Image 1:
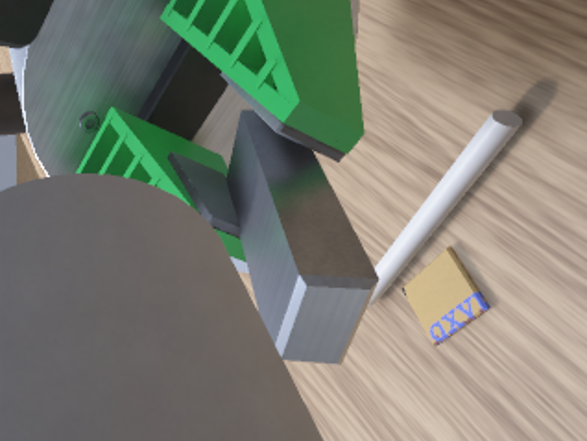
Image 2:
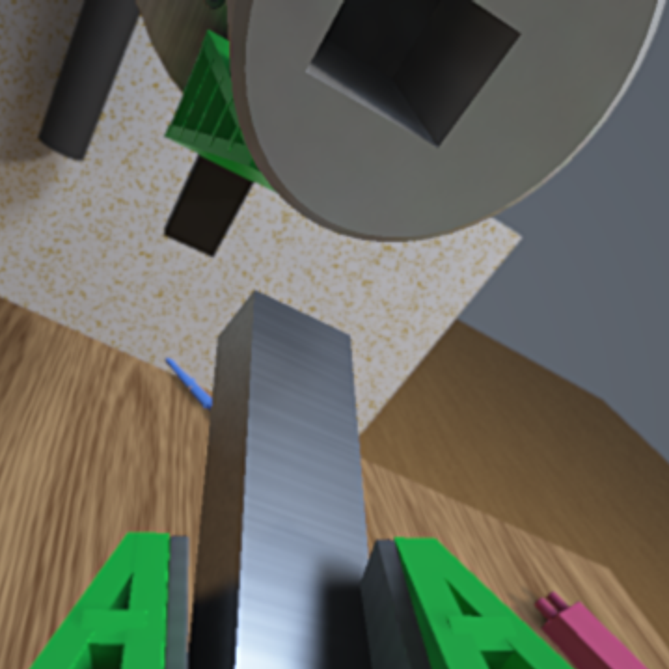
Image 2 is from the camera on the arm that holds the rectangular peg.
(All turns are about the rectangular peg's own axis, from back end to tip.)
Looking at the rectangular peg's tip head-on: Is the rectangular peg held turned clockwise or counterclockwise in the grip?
Counterclockwise
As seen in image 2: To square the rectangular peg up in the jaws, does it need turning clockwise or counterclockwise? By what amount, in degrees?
Counterclockwise, 25.8°
